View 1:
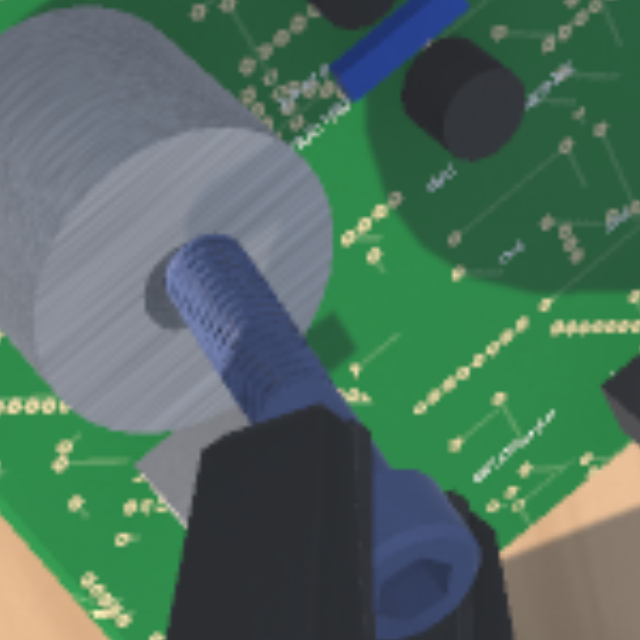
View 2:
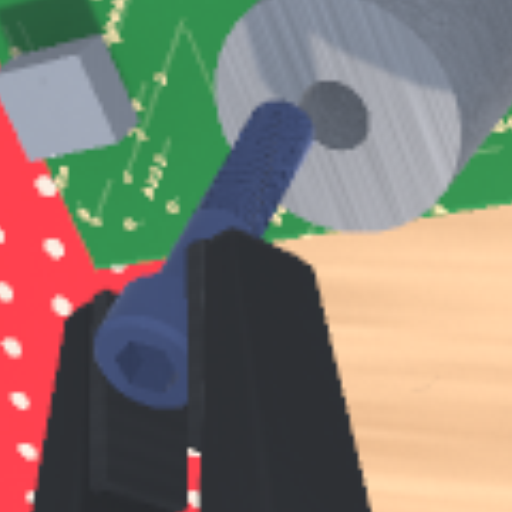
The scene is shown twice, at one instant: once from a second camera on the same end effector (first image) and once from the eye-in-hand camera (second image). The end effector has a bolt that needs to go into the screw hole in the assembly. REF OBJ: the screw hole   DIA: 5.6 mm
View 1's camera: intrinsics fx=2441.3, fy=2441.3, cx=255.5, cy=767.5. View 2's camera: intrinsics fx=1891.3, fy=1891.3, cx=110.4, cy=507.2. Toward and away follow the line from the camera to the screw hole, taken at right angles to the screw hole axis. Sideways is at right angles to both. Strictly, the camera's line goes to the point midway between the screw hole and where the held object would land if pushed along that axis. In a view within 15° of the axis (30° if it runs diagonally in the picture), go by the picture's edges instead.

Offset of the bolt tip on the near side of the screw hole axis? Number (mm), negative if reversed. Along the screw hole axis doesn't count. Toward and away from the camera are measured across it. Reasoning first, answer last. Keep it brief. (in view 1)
View 1: leading end at (203, 268), screw hole at (187, 286)
View 2: leading end at (283, 127), screw hole at (334, 115)
Let g be the gap along the axis, d the offset away from view 1's camera, and s the offset to the right in view 1
s ≈ 1.4 mm
In view 1 it looks 0.0 mm out along the axis: 0.66 g + 0.75 d - 0.01 s = 0.0
In view 2 it looks 3.0 mm out along the axis: 0.61 g - 0.74 d - 0.3 s = 3.0
Solving: g = 2.7 mm, d = -2.4 mm
So: 2.4
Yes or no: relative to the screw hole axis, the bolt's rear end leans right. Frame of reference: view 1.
no
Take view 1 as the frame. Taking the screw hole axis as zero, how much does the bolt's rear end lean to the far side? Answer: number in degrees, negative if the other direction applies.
2
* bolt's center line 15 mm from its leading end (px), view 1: (316, 440)
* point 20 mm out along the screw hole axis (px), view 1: (368, 470)
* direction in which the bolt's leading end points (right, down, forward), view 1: [-0.40, -0.71, 0.58]
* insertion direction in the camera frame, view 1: [-0.49, -0.60, 0.63]
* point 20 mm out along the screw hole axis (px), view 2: (206, 257)
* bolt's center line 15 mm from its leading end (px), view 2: (210, 255)
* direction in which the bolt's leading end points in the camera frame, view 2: [0.38, -0.70, 0.61]
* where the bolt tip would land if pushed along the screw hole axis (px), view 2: (299, 109)
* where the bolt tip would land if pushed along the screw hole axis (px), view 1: (181, 245)
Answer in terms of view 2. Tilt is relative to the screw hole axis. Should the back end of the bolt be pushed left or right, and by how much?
Left, 9°
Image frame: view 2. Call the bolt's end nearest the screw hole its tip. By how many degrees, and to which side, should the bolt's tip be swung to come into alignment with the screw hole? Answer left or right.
9 degrees, right
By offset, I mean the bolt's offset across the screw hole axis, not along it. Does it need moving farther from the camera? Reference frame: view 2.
No.
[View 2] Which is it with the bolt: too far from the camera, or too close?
Too far from the camera, 1.7 mm.
